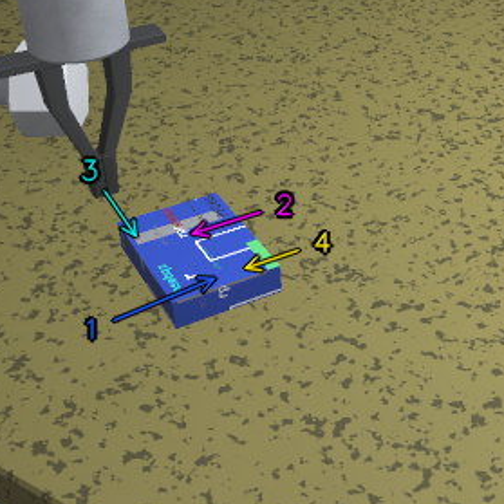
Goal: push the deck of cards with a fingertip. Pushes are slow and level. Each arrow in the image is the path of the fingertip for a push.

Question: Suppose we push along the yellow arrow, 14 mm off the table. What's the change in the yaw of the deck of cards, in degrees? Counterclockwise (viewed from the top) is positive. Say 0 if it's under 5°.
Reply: -18
